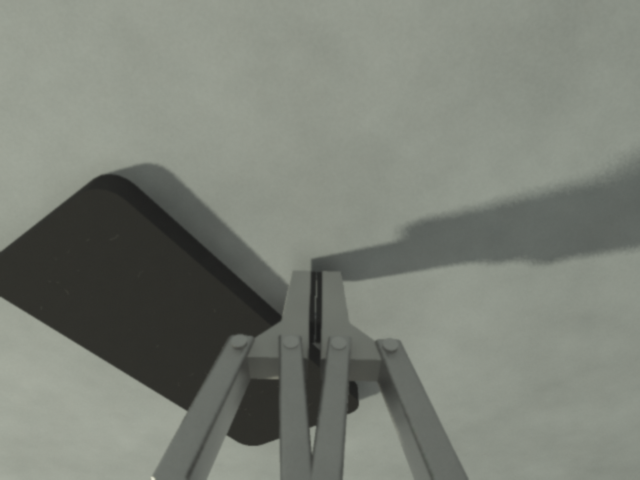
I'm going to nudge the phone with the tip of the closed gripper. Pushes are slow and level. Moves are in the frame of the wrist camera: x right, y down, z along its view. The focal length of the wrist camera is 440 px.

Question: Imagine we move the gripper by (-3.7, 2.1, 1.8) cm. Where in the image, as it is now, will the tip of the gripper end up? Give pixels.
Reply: (224, 330)

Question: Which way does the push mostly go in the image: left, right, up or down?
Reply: left

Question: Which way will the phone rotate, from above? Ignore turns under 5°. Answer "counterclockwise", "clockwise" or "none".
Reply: none
